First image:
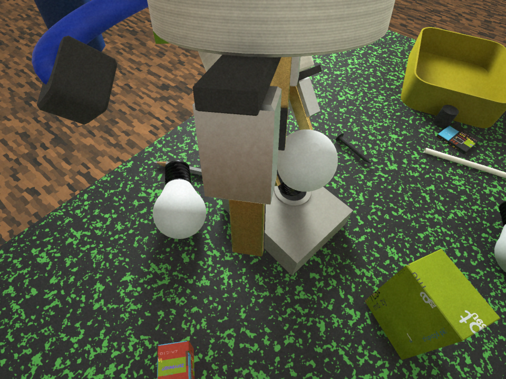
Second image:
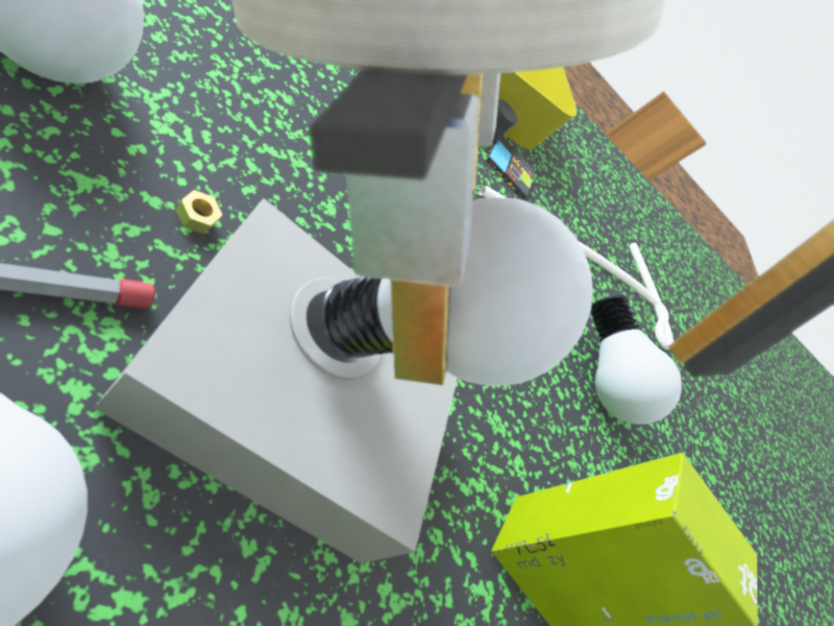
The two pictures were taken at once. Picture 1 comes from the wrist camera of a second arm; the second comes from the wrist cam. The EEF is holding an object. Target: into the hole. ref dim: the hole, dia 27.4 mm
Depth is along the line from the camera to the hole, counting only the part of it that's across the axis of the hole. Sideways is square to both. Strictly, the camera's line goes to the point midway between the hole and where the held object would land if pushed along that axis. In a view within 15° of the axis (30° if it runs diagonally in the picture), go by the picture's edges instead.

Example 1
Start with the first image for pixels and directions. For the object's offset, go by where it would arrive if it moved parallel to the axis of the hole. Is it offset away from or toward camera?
Toward
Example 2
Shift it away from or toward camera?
Away
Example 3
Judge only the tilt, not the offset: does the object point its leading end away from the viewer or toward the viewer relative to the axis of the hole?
Away
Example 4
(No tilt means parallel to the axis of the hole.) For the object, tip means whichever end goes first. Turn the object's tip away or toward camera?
toward
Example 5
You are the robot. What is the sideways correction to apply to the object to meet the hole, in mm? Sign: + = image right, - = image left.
+4 mm
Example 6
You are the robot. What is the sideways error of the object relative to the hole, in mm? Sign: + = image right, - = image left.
-4 mm
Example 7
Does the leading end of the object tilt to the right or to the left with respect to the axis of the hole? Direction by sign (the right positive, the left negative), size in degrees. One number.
-8
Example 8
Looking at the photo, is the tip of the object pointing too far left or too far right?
It's pointing too far left.
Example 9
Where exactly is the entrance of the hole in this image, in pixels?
(292, 189)
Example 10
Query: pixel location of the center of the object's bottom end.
(289, 184)
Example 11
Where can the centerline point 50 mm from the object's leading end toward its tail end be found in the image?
(303, 163)
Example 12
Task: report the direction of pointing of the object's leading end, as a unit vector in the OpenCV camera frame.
[-0.11, 0.32, 0.94]
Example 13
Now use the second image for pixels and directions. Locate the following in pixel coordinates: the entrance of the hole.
(340, 326)
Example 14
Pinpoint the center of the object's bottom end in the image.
(348, 319)
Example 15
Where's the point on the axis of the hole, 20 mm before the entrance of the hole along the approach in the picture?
(375, 300)
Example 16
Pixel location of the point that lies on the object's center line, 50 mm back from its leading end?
(475, 295)
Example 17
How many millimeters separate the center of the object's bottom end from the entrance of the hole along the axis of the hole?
10 mm
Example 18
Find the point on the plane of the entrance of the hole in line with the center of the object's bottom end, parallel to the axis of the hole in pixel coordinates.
(331, 331)
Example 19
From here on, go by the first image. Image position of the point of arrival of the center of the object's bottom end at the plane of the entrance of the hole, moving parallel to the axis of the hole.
(288, 190)
